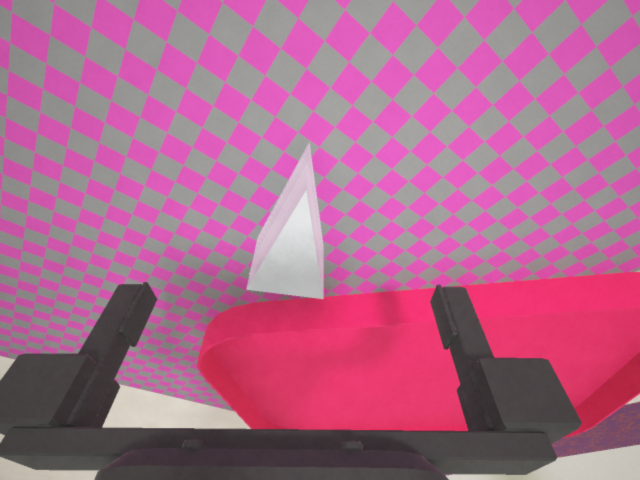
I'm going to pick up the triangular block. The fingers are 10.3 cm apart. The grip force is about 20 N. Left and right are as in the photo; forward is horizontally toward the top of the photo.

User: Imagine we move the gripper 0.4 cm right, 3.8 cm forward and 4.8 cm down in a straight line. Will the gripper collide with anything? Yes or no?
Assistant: Yes
